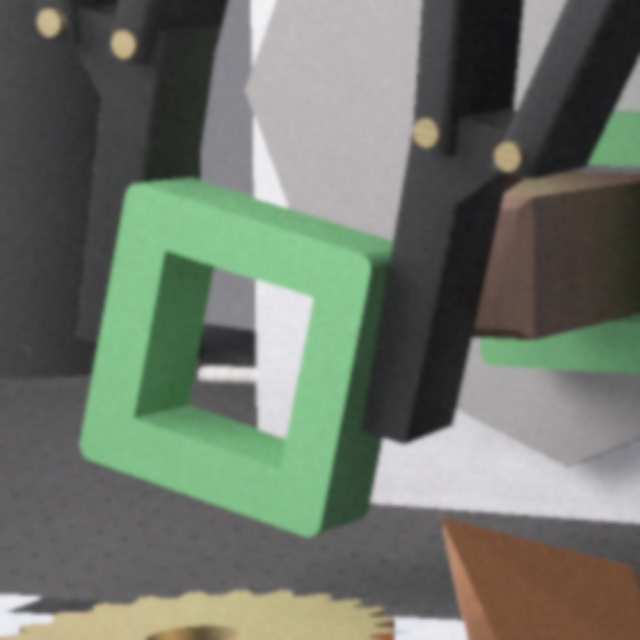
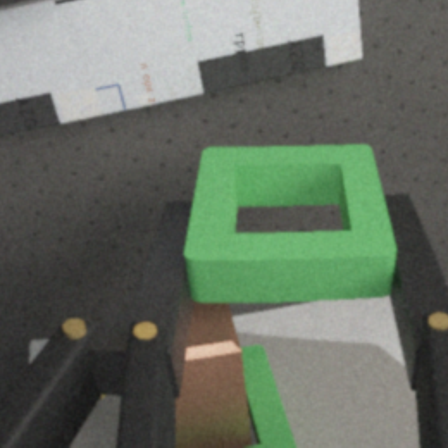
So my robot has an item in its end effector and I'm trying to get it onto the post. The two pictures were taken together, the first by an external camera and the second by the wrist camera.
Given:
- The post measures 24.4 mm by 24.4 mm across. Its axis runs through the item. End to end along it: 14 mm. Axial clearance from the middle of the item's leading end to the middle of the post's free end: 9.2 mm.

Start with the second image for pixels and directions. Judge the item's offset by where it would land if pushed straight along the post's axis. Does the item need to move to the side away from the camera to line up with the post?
No

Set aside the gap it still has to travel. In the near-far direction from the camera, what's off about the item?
It's too far from the camera.

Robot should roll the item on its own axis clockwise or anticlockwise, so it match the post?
anticlockwise

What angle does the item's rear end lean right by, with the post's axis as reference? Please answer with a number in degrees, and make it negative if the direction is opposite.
0.0
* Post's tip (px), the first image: (463, 267)
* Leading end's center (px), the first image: (274, 347)
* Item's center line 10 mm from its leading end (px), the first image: (237, 355)
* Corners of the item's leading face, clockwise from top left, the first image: (183, 174), (422, 249), (367, 523), (134, 441)
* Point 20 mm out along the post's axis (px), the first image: (396, 280)
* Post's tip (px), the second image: (183, 318)
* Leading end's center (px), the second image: (289, 238)
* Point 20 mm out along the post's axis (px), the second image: (174, 260)
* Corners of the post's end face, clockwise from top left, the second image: (140, 295), (217, 285), (231, 341), (147, 353)
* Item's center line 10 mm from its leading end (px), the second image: (288, 209)
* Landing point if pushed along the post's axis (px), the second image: (289, 263)
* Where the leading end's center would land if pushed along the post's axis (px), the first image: (307, 340)
